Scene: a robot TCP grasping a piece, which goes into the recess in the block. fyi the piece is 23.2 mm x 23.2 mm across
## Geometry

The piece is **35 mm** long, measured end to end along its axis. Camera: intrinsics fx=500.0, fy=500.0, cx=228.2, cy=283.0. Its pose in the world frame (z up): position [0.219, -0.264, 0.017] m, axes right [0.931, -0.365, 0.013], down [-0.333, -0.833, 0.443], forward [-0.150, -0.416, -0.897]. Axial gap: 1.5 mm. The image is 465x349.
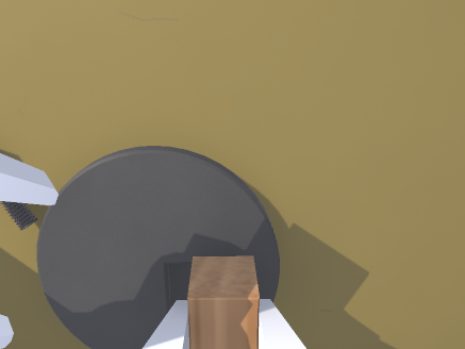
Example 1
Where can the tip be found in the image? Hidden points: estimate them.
(223, 282)

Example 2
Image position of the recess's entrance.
(199, 293)

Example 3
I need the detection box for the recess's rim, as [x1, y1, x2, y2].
[167, 264, 230, 320]

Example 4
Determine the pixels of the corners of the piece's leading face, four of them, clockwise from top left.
(194, 257), (251, 256), (251, 307), (196, 307)

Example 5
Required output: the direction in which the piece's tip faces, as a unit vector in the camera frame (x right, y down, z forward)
[-0.01, -0.44, 0.90]

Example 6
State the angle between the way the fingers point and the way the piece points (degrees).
0 degrees

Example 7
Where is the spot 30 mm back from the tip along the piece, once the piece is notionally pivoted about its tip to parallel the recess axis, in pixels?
(223, 321)

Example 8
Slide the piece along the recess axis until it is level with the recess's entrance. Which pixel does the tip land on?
(223, 281)

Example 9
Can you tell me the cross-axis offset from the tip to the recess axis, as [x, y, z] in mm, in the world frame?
[-10.8, -1.4, 0.0]

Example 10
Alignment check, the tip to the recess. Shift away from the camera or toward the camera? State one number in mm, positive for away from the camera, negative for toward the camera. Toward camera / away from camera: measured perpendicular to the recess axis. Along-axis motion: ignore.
+6

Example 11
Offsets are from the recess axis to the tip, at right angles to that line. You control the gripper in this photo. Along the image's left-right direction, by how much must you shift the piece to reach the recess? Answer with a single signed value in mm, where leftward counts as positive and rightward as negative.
+9 mm

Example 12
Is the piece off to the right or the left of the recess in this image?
The right

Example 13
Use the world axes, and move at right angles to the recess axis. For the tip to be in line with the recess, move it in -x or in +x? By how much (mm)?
-x, 11 mm

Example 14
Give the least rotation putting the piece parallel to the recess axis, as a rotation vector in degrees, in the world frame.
[0, 0, 0]

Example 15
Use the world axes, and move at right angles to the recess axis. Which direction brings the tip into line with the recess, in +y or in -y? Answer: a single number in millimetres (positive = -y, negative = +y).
+1
